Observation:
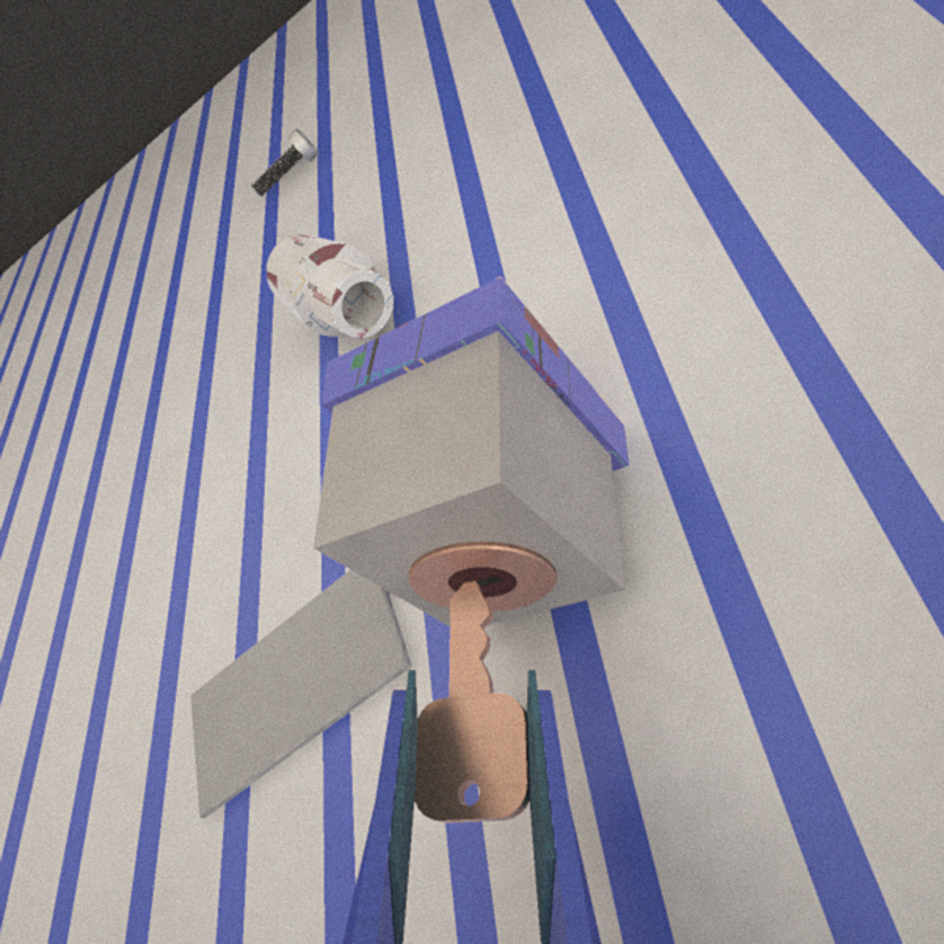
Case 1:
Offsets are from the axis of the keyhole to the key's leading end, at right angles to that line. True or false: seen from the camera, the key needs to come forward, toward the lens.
False
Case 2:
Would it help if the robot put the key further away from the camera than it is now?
Yes
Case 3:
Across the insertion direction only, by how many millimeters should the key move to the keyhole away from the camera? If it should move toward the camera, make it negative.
+4 mm
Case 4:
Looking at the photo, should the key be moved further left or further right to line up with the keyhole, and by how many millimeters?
Further right, 2 mm
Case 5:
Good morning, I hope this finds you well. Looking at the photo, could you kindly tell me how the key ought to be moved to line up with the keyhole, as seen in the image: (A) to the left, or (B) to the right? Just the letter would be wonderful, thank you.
B
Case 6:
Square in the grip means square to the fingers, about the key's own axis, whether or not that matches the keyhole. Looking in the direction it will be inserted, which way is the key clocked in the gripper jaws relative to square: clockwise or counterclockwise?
Counterclockwise
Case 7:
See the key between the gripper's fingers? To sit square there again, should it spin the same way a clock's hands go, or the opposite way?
It should spin the same way as a clock's hands, by 19°.
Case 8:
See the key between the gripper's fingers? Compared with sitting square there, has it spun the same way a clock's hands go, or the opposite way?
It has spun the opposite way to a clock's hands, by 19°.
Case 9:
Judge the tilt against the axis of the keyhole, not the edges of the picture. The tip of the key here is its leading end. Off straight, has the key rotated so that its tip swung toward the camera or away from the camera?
Toward the camera
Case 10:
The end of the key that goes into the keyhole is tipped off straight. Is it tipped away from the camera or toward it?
toward
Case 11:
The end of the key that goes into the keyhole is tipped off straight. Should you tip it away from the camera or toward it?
away
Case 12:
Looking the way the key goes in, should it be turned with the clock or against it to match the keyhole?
Against it
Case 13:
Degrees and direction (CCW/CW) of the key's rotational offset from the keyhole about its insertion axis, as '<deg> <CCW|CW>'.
14 CW
